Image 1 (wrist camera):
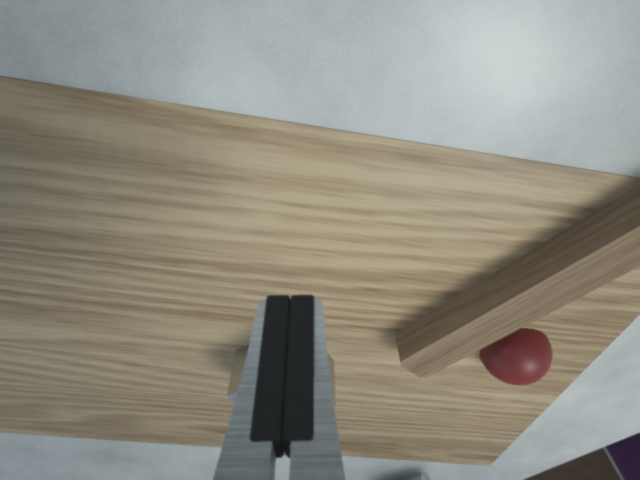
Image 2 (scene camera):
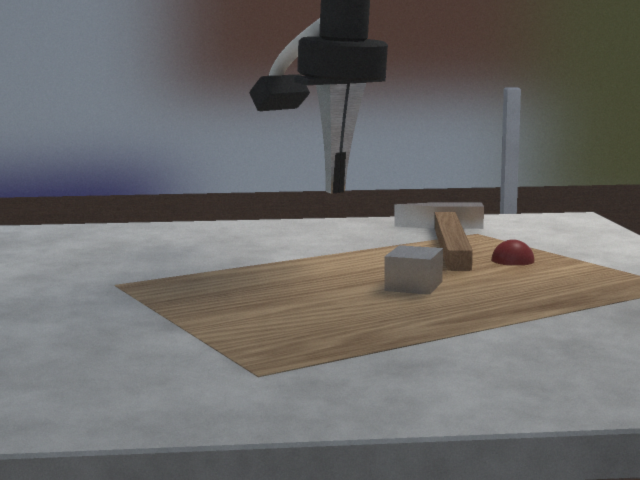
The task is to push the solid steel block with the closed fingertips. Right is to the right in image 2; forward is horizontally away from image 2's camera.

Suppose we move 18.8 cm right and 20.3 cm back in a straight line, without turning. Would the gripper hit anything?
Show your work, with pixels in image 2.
Path of the gripper's tip: (335, 191) to (605, 235)
Height above the table: 6.5 cm to 6.5 cm
Nothing is in the way.
Answer: No
